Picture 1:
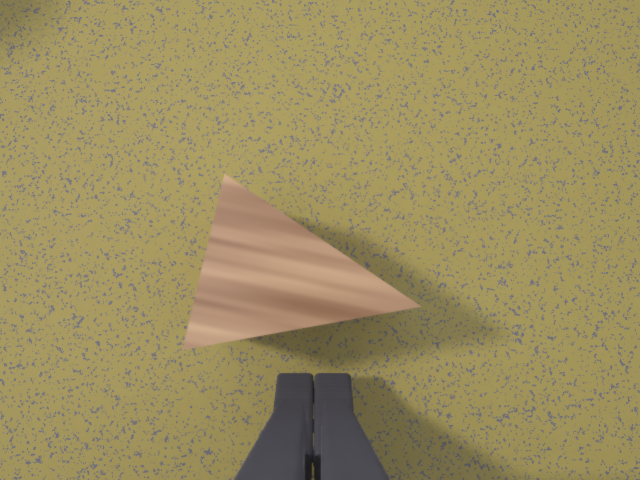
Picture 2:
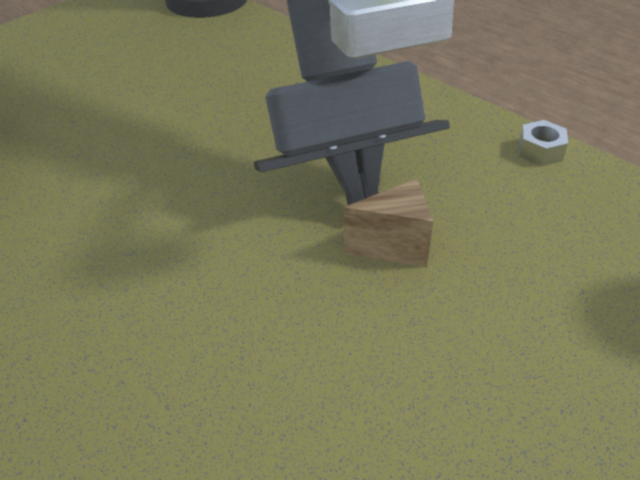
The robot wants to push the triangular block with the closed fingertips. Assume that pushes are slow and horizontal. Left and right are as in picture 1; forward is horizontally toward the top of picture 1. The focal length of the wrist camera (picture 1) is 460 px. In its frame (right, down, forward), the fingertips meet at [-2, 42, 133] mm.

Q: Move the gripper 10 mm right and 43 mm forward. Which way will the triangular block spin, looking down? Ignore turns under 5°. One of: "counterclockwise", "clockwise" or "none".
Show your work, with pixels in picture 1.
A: The push goes from [314, 386] to [348, 239].
In picture 1, it goes mostly up.
The center of mass is at [283, 277].
The push's line passes right of the center of mass.
Pushing up, right of the center of mass, turns it counterclockwise.
Answer: counterclockwise

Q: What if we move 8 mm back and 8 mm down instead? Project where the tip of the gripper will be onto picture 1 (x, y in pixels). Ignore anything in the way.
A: [314, 406]
